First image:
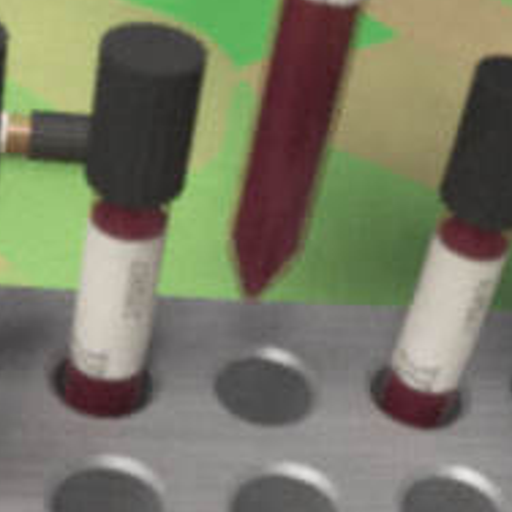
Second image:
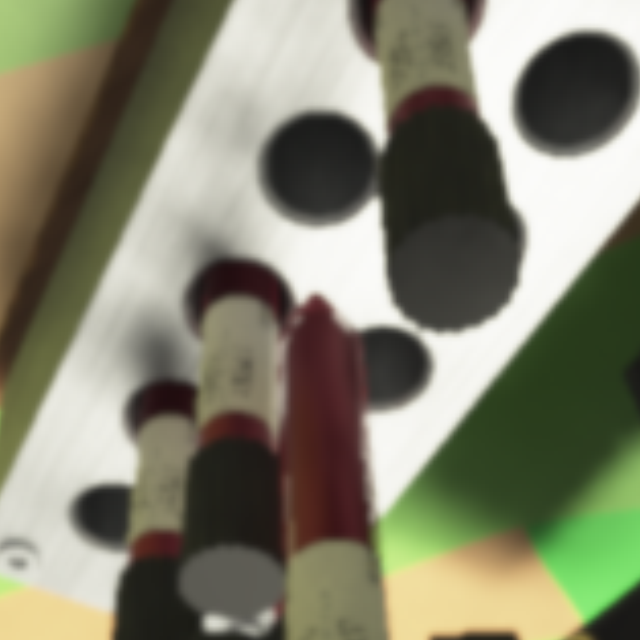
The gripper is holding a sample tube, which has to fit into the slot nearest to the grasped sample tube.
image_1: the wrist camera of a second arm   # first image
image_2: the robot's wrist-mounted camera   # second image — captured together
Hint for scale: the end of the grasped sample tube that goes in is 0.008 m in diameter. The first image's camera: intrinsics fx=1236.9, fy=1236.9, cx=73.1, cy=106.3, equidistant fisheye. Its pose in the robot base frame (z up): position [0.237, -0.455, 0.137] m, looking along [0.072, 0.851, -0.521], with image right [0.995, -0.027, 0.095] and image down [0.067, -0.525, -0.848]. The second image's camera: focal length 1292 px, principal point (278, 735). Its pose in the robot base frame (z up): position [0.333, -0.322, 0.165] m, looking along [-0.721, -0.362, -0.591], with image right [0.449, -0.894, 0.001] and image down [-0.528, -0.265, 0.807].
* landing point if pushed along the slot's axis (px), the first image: (226, 395)
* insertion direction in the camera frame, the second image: [0.00, -0.81, 0.59]
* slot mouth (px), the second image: (320, 171)
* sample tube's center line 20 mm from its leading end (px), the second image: (325, 437)
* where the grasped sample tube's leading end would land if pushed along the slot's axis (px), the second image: (313, 216)
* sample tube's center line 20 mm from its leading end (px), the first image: (289, 138)
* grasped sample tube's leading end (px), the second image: (316, 299)
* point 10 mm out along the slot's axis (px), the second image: (322, 228)
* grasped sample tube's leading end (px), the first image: (249, 298)

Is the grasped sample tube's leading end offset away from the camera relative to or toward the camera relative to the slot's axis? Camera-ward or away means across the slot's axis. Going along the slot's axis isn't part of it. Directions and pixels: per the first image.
toward

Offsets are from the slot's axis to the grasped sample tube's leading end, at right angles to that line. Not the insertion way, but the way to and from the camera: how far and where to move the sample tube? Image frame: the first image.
3.1 mm farther from the camera
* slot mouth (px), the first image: (265, 385)

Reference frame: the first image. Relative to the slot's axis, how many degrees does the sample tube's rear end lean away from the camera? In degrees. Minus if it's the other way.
-1.0
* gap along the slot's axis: 14.1 mm
